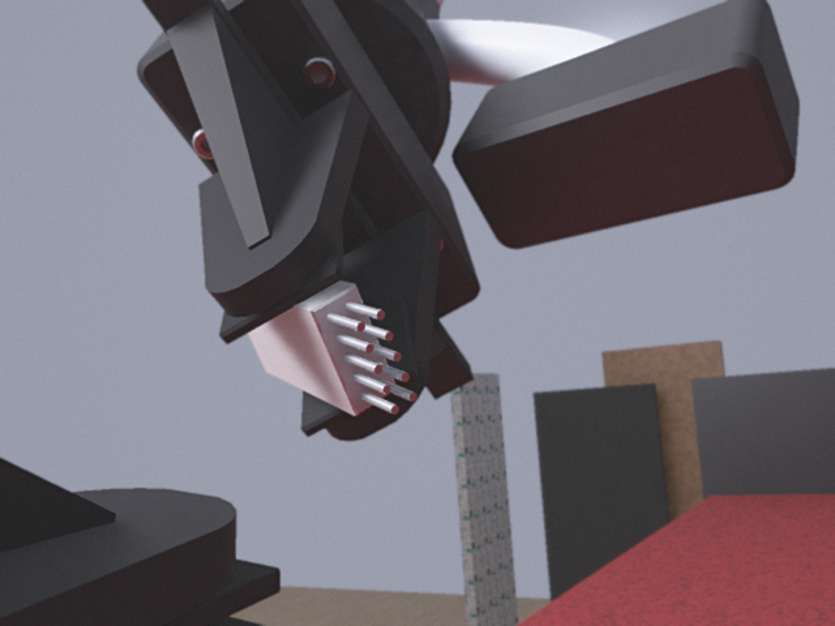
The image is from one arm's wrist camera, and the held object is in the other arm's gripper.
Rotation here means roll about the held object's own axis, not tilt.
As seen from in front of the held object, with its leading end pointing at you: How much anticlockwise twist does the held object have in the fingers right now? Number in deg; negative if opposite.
-14
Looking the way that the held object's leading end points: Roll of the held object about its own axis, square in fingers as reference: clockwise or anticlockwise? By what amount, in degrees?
14° anticlockwise
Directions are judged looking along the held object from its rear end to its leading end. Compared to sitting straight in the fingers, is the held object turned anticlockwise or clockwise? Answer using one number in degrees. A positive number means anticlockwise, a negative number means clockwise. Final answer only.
14
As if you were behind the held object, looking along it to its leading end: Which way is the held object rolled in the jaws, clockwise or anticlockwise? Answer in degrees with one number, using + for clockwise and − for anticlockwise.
-14
